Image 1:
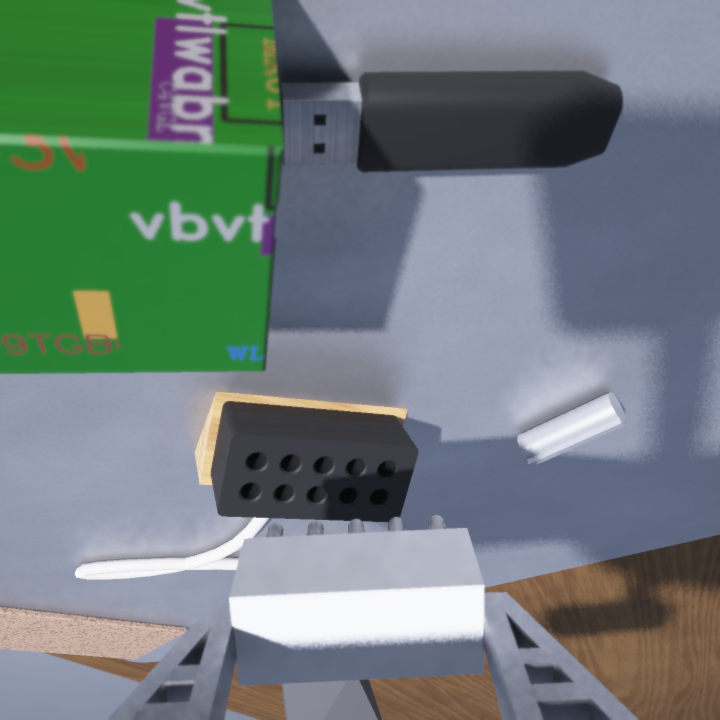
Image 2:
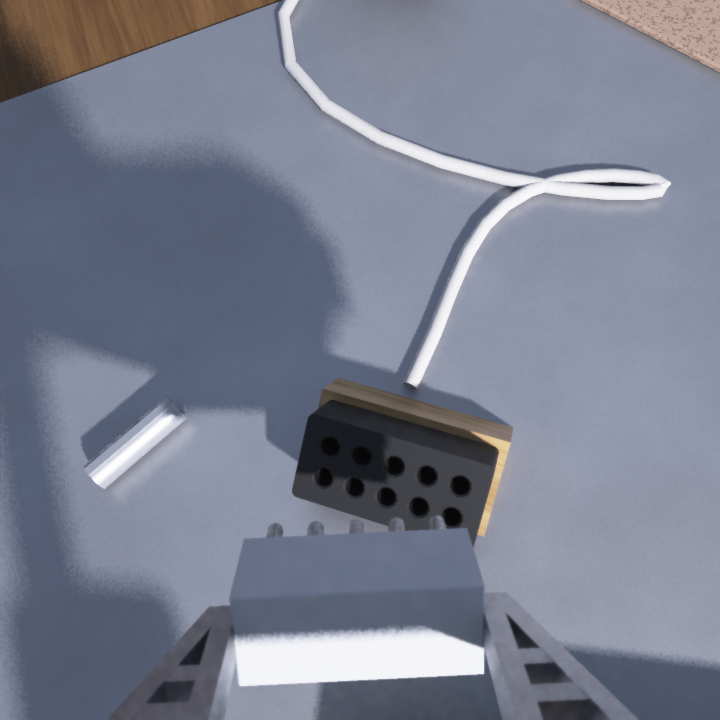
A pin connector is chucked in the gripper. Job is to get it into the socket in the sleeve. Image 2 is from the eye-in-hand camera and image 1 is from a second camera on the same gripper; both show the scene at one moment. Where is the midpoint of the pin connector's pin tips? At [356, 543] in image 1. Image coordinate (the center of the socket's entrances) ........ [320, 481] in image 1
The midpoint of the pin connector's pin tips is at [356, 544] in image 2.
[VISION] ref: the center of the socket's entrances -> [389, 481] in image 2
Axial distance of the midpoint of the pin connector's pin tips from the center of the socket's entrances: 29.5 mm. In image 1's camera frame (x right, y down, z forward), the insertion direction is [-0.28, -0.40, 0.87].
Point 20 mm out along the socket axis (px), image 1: [341, 531]
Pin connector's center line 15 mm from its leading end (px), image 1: [358, 586]
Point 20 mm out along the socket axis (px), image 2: [370, 510]
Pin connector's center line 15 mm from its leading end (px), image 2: [358, 586]
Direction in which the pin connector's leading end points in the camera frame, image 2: [-0.02, -0.29, 0.96]
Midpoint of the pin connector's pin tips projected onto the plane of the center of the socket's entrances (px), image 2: [386, 496]
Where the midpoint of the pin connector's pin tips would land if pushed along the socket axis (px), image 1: [323, 467]
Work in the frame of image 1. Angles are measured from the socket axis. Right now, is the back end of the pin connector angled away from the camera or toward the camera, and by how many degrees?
Toward the camera, 12 degrees
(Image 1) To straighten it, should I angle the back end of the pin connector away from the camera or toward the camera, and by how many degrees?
Away from the camera, 12 degrees
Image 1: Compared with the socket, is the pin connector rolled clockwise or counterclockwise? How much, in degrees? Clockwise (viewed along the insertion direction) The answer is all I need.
Counterclockwise, 15°
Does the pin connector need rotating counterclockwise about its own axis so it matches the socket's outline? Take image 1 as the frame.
No
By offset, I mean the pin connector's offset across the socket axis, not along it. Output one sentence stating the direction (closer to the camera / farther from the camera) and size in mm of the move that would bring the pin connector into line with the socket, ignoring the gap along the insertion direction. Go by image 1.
Move it 3.2 mm farther from the camera.
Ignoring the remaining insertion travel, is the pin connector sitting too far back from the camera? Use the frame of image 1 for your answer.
No.
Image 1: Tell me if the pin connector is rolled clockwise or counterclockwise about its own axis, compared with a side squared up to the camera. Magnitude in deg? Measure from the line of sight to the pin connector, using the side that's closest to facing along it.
Counterclockwise, 1°
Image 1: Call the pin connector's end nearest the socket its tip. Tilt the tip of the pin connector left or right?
Left
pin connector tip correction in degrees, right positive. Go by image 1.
-11
